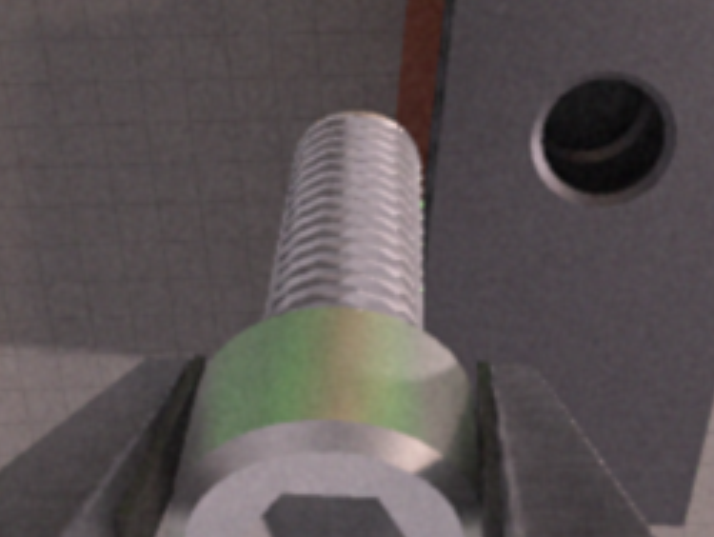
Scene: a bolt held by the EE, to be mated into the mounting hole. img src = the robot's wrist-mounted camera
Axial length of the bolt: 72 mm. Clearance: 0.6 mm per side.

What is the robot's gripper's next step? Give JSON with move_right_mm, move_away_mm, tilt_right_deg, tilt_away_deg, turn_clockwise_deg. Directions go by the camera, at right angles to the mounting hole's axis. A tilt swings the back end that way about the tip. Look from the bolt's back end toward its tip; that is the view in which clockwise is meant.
{"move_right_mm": 40.1, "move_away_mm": 6.2, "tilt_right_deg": 0, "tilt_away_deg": -10, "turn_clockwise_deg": 0}
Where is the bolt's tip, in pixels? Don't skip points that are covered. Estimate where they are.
(357, 163)
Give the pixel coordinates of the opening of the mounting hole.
(604, 140)
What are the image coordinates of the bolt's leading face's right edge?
(414, 155)
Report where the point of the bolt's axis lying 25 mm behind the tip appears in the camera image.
(349, 259)
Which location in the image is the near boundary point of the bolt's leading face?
(346, 113)
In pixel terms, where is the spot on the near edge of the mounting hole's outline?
(599, 80)
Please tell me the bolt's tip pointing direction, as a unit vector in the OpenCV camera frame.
[-0.04, -0.52, 0.86]
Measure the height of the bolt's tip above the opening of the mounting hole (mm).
11.2
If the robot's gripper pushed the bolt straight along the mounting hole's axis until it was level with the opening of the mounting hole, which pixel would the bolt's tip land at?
(361, 137)
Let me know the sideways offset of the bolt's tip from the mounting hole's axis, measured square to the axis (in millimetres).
40.6
